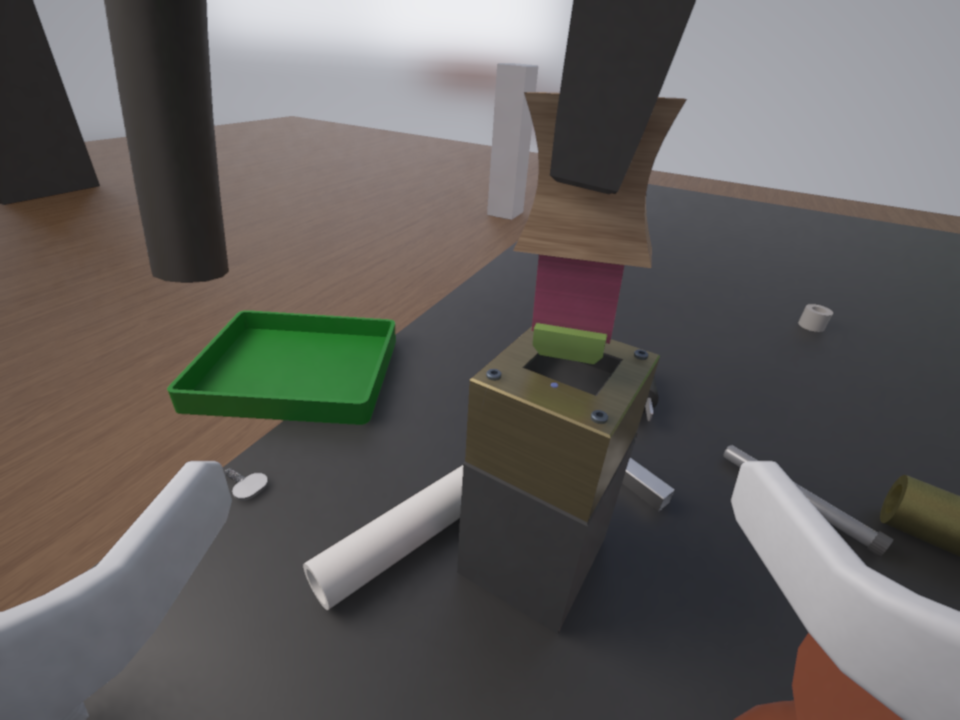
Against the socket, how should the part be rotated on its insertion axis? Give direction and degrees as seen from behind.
Clockwise 14°
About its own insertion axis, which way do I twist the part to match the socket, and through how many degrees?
Clockwise, through 14 degrees.
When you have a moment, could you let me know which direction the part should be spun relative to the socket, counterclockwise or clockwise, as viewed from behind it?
Clockwise
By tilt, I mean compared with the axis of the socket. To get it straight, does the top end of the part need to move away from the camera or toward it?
Toward
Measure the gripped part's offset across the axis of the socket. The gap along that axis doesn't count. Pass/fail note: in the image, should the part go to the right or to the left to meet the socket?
To the right
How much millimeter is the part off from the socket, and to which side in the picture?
2.1 mm to the left
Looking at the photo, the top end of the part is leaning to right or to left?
left
